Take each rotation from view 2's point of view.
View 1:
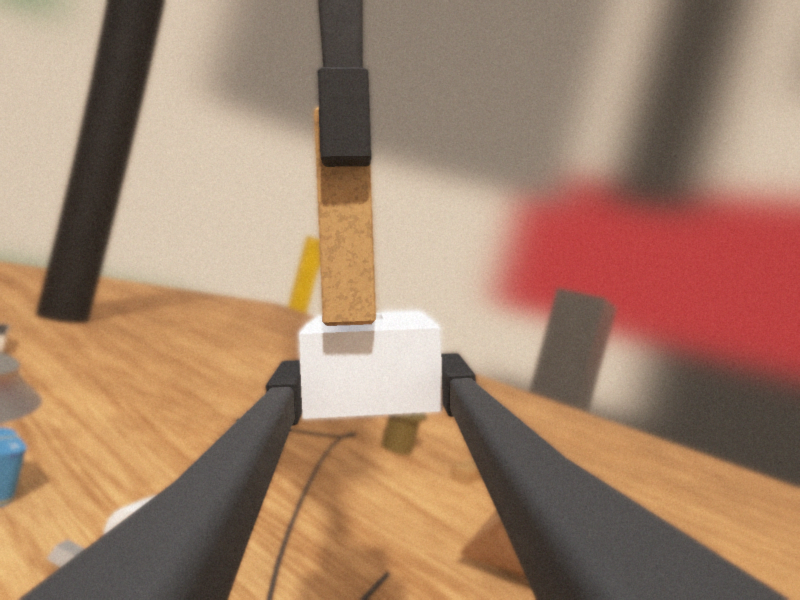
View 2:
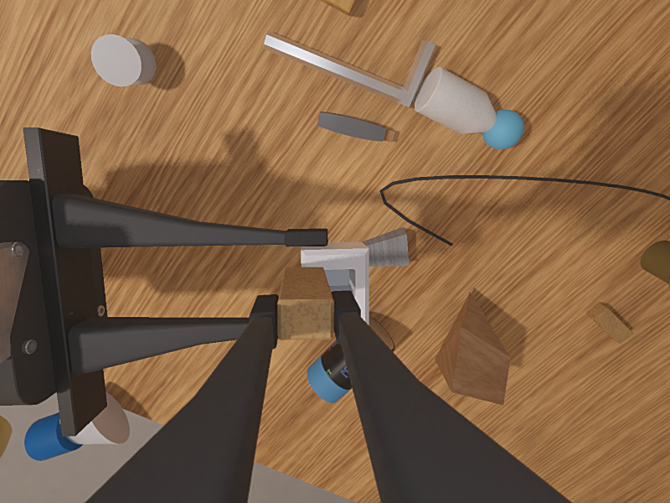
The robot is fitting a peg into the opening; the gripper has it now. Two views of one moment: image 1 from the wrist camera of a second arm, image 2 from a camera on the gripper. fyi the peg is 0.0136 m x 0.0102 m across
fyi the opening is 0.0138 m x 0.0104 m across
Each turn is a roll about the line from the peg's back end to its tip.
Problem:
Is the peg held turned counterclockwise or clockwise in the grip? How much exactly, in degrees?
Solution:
2.9 degrees clockwise
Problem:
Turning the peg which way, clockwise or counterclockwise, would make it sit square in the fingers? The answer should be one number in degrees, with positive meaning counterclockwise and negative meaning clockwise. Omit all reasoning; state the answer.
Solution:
2.9
